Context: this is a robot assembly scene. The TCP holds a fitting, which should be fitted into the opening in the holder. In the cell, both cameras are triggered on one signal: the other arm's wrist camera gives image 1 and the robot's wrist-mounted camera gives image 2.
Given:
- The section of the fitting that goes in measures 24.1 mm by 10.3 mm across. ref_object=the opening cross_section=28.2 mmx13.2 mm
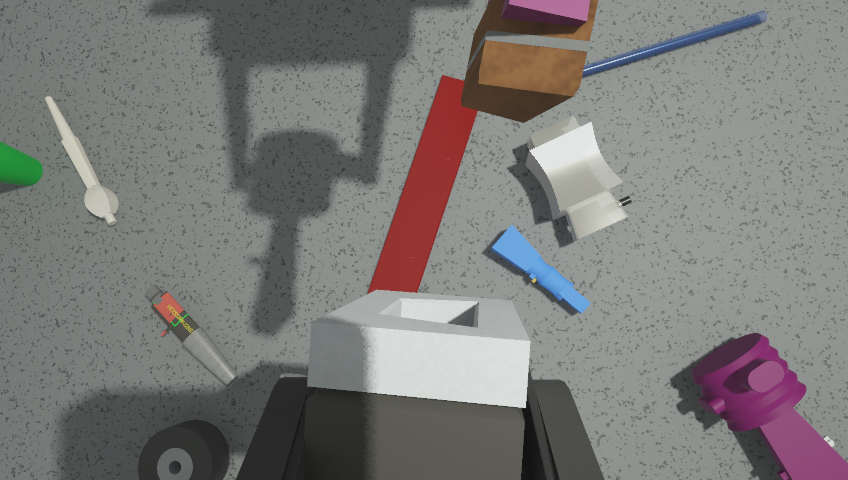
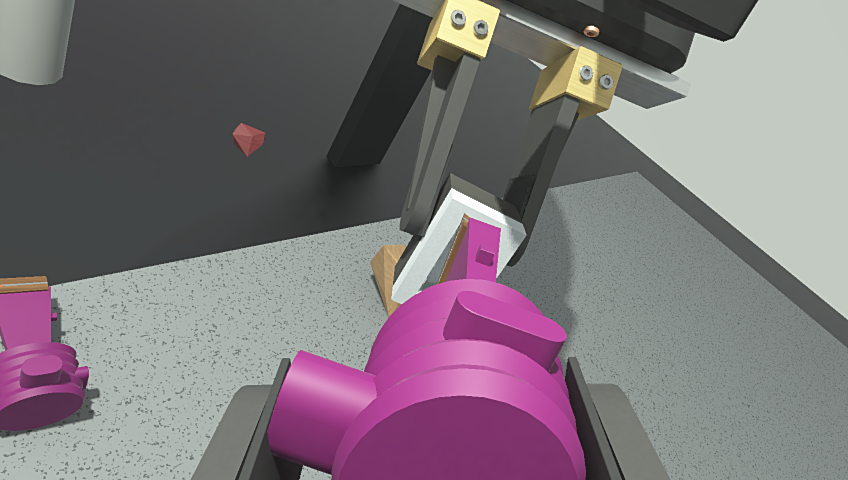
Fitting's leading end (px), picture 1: (507, 104)
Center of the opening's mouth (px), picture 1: (433, 308)
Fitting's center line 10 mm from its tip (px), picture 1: (523, 24)
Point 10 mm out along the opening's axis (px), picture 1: (437, 247)
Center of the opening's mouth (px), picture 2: (456, 268)
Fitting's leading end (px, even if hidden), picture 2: (466, 258)
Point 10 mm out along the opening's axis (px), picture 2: (458, 284)
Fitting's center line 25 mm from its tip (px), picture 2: (464, 302)
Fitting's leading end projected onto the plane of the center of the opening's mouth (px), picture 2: (460, 212)
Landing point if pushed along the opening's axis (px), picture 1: (491, 333)
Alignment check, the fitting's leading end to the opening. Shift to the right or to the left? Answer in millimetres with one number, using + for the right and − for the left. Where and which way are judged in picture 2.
-3.2
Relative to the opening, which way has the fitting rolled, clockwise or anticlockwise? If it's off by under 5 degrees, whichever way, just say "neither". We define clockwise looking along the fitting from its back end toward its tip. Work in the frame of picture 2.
Anticlockwise
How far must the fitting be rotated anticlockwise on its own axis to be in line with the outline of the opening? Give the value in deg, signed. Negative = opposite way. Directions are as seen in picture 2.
-9
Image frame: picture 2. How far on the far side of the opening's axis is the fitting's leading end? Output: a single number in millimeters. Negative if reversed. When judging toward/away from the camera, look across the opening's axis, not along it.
-19.9
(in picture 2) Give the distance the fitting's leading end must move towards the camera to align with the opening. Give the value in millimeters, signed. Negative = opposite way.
-19.9
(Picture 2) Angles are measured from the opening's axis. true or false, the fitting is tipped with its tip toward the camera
false
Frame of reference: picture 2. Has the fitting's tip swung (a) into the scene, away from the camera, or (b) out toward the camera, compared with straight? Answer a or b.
a
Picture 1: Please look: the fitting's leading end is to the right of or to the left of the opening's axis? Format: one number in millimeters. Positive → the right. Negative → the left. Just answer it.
+8.4
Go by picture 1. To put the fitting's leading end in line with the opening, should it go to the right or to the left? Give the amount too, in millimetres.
8.4 mm left
